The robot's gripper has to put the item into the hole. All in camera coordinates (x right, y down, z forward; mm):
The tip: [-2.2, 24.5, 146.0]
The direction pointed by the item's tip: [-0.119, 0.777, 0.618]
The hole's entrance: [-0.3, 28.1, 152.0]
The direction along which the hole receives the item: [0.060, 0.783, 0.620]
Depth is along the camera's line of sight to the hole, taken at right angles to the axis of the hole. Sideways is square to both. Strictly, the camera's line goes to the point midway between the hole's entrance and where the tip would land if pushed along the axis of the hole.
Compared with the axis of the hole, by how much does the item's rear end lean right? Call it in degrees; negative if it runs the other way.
10

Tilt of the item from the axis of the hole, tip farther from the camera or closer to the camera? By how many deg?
farther, 1°

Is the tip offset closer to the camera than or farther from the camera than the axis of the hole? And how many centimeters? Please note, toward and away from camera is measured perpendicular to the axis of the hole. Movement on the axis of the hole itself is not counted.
closer, 0.23 cm

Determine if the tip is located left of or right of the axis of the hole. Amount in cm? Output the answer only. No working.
left, 0.16 cm
